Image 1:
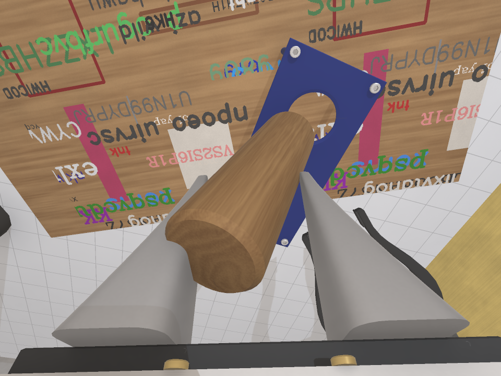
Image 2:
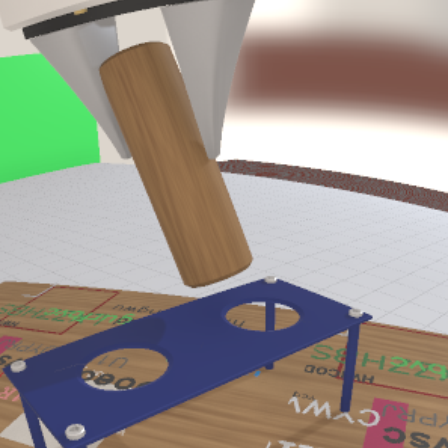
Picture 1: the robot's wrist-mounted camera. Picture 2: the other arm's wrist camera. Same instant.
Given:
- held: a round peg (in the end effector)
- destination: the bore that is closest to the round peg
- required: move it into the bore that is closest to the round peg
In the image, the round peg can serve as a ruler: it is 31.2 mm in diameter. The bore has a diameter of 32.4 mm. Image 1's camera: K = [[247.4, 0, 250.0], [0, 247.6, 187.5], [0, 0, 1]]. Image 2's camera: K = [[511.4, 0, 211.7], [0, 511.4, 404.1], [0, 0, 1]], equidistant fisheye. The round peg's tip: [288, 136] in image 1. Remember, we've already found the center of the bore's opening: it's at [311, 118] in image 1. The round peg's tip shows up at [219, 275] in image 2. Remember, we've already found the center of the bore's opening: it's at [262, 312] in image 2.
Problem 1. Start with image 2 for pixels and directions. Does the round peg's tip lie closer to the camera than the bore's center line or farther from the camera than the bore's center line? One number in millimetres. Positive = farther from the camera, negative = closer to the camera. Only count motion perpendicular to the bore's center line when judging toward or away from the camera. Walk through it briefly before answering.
Image 2: leading end at [219, 275], bore at [262, 312]
Image 1: leading end at [288, 136], bore at [311, 118]
Let g be the gap along the axis, d the offset away from image 2's camera, and s the offset to the right in image 2
s ≈ -18.1 mm
In image 2 it looks 16.1 mm out along the axis: 0.92 g + 0.4 d + 0.02 s = 16.1
In image 1 it looks -1.5 mm out along the axis: 0.33 g - 0.9 d + 0.28 s = -1.5
Solving: g = 16.9 mm, d = 2.2 mm
Final answer: 2.2
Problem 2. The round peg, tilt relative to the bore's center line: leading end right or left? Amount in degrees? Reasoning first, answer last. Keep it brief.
Leading end at [219, 275]
50 mm back along its center line: [176, 165]
If it were straight, that would be at [215, 158]
The difference has a component of 40.4 px left
At about 2.5 px/mm, that's 40.4 / 2.5 = 16.2 mm
Its tail end leans asin(16.2 / 50) = 19° that way, so its leading end points right
Final answer: right, 19°
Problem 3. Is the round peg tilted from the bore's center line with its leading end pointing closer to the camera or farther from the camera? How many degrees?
closer, 8°
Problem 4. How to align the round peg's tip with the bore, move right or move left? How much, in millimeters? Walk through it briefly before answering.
Leading end at [219, 275], bore at [262, 312]
Gap along the axis ≈ 16.9 mm
Pushed straight in, it lands at [221, 311]
Its miss has a component of 41.5 px left
Scale that way ≈ 2.3 px/mm
Offset = 41.5 / 2.3 = 18.0 mm
Final answer: right, 18.0 mm
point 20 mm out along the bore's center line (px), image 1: [319, 127]
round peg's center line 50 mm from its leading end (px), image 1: [263, 174]
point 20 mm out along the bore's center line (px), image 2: [262, 269]
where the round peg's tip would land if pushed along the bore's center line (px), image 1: [284, 128]
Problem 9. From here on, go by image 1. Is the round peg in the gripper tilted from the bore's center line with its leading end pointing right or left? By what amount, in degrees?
right, 20°
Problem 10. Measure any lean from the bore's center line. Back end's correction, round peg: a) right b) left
a
